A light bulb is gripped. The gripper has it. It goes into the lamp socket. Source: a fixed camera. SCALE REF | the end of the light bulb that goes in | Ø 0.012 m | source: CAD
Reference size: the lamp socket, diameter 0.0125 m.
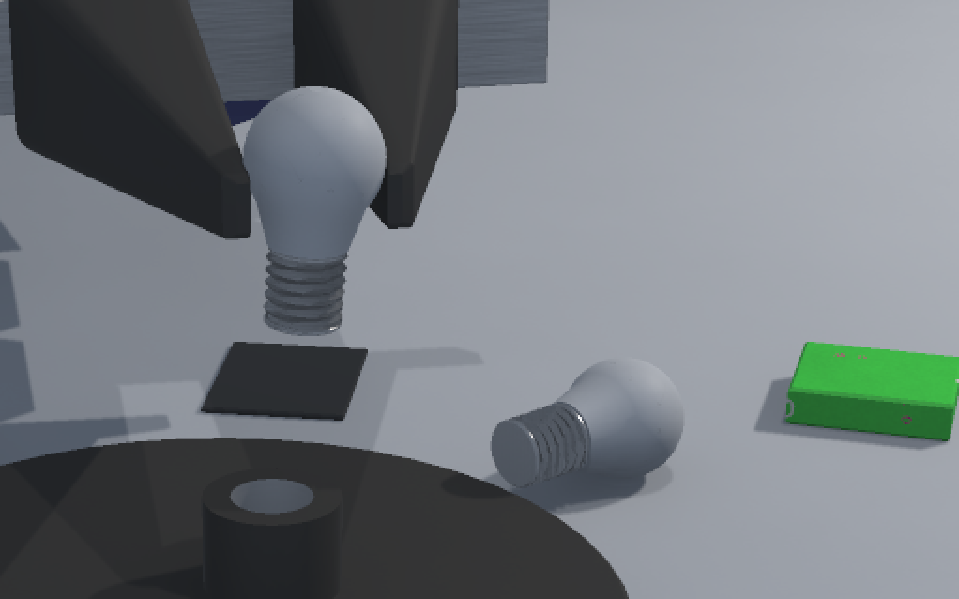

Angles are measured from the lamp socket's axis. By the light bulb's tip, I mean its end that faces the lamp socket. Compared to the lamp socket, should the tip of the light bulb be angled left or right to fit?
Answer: Right.

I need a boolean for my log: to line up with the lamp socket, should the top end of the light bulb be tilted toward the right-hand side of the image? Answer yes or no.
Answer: no

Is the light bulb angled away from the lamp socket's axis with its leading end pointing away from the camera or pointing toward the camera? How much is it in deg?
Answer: 1° toward

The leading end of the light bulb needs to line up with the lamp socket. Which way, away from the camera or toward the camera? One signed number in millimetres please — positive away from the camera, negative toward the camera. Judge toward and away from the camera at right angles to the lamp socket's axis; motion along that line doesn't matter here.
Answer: -5
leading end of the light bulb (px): [302, 323]
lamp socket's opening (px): [272, 495]
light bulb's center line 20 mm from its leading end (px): [311, 193]
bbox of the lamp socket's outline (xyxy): [230, 479, 313, 513]
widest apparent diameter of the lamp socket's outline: 83 px
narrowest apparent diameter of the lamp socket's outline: 34 px
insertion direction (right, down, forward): [0.01, 0.91, 0.41]
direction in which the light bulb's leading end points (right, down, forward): [-0.06, 0.92, 0.40]
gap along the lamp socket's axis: 25 mm
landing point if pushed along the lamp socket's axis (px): [301, 481]
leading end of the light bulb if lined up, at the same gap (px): [271, 336]
